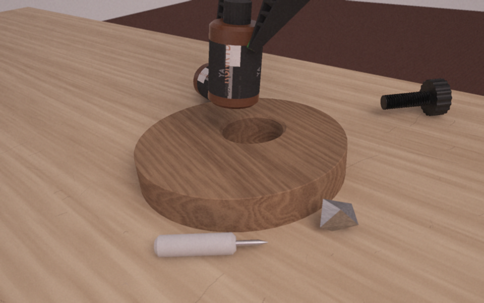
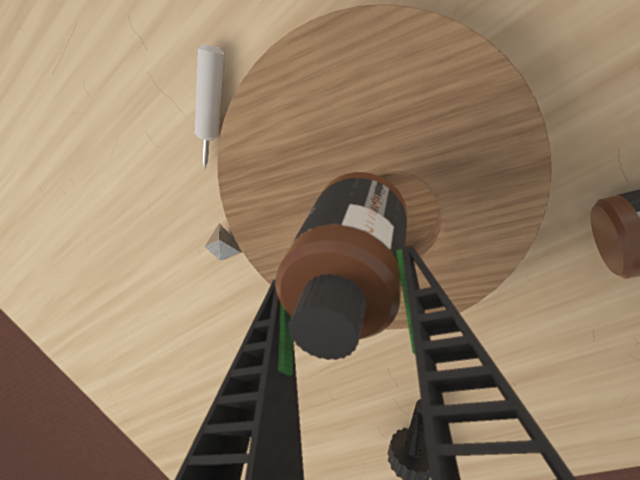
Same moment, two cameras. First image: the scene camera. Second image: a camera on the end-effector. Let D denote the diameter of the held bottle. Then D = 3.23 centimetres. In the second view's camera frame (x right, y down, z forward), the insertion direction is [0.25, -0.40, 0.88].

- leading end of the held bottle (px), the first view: [233, 100]
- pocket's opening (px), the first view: [252, 128]
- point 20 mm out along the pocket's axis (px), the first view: [251, 100]
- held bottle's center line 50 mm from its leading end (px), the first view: [237, 19]
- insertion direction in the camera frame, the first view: [0.06, 0.87, 0.49]
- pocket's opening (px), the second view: [390, 223]
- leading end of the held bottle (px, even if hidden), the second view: [361, 212]
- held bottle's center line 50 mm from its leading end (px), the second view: [332, 304]
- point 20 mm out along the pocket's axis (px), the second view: [385, 242]
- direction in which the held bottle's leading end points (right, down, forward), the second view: [0.24, -0.51, 0.82]
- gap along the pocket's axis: 25 mm
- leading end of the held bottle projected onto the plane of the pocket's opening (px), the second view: [370, 192]
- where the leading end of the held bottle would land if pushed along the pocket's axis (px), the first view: [236, 136]

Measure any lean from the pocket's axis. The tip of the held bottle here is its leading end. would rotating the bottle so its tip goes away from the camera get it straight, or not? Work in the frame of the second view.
yes

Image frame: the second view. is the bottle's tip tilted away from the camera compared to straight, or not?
no

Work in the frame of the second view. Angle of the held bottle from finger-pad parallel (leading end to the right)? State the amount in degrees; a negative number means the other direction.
3

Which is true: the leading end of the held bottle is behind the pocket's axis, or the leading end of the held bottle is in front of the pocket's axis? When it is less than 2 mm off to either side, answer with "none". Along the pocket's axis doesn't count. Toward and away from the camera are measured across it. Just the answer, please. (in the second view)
in front

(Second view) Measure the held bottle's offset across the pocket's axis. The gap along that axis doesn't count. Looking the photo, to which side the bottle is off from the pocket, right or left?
Left

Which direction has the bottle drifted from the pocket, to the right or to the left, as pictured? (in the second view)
It has drifted to the left.

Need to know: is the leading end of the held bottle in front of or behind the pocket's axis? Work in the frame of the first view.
in front

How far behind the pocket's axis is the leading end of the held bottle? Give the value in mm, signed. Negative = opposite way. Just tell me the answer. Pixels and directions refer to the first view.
-11
